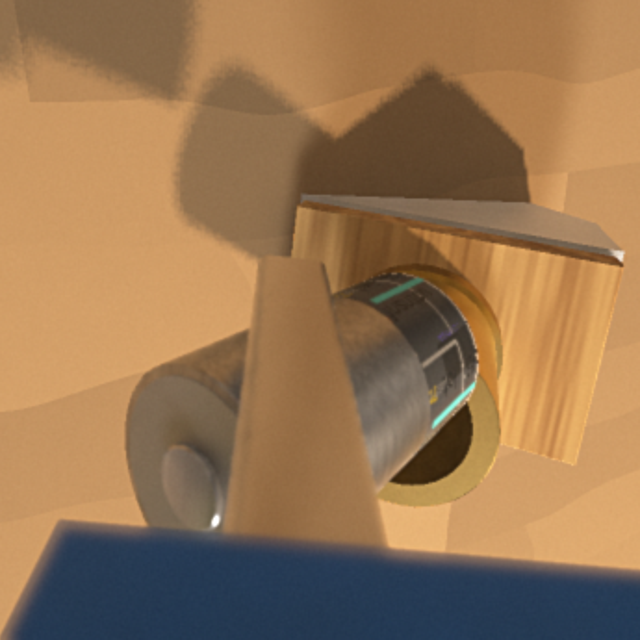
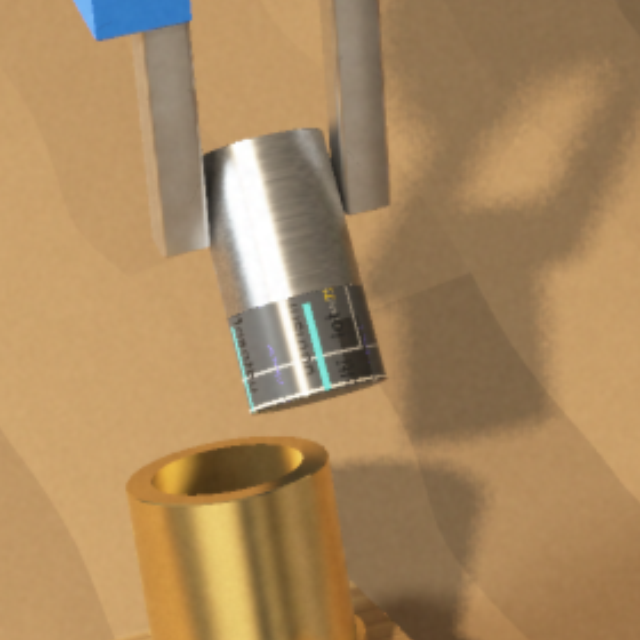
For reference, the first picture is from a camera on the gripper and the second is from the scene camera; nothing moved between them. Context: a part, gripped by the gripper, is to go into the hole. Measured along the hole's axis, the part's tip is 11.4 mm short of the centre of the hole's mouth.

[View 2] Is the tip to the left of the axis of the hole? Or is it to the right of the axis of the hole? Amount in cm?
right, 2.39 cm

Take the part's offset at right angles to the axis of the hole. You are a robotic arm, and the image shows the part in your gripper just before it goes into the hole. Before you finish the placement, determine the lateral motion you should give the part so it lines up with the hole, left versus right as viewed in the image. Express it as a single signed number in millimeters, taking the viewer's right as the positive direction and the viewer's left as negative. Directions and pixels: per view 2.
-23.9 mm

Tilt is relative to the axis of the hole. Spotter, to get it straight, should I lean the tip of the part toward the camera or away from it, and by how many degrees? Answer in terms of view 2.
Away from the camera, 19.3°

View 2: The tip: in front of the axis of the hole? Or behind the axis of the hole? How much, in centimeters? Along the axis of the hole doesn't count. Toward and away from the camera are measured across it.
behind, 0.60 cm

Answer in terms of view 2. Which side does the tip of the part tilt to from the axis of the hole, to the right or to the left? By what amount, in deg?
right, 4.9°

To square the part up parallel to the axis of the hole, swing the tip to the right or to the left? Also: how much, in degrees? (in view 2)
left, 4.9°
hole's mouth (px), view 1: (397, 419)
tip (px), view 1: (404, 346)
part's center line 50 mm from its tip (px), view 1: (250, 447)
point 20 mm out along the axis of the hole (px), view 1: (384, 468)
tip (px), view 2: (319, 397)
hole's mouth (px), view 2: (226, 469)
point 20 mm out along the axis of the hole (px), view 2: (213, 386)
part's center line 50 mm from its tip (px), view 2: (266, 191)
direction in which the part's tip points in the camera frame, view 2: [0.25, 0.95, -0.20]
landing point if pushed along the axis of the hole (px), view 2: (326, 444)
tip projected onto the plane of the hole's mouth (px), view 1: (411, 326)
